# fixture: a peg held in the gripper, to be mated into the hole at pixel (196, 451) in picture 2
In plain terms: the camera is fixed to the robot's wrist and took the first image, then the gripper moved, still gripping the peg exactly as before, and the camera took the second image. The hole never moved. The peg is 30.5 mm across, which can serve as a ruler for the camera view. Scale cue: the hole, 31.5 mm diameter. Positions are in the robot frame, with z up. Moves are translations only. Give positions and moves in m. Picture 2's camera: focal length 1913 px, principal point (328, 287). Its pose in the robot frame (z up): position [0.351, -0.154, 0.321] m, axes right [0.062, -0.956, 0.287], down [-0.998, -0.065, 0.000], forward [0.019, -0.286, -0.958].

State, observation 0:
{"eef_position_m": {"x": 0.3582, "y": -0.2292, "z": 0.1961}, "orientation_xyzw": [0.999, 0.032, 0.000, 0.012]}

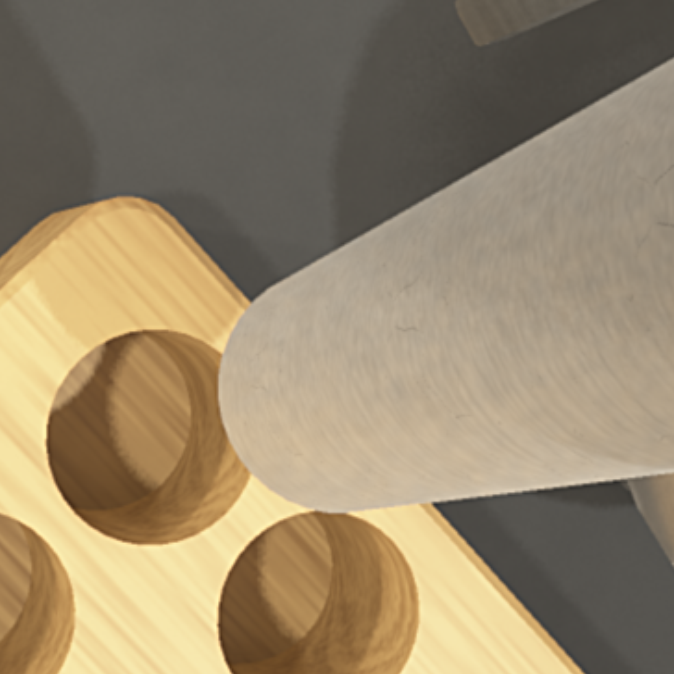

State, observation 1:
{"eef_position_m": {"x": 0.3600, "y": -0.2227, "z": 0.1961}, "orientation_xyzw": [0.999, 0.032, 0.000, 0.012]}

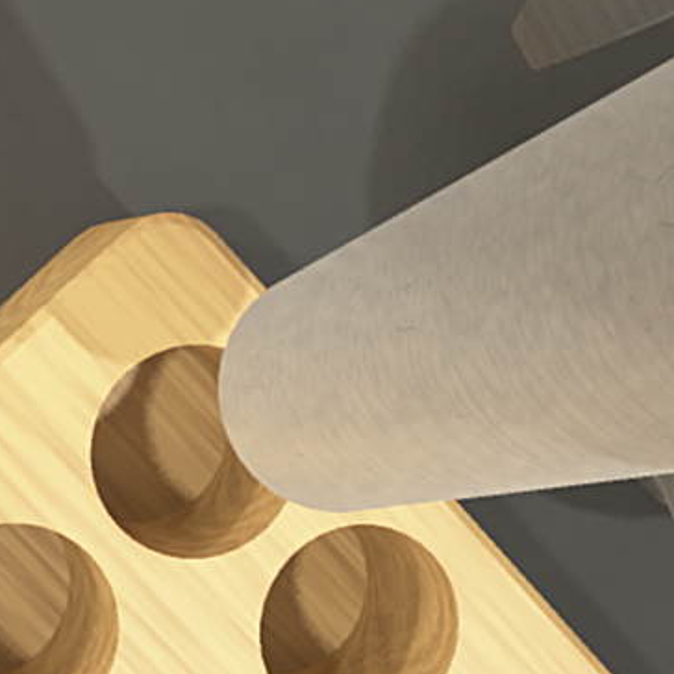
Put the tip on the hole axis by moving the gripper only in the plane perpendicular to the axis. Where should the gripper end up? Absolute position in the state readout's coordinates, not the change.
{"x": 0.3483, "y": -0.2157, "z": 0.1961}
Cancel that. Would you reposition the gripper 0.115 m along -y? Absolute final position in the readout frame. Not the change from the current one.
{"x": 0.3600, "y": -0.3377, "z": 0.1961}
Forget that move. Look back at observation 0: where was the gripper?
{"x": 0.3582, "y": -0.2292, "z": 0.1961}
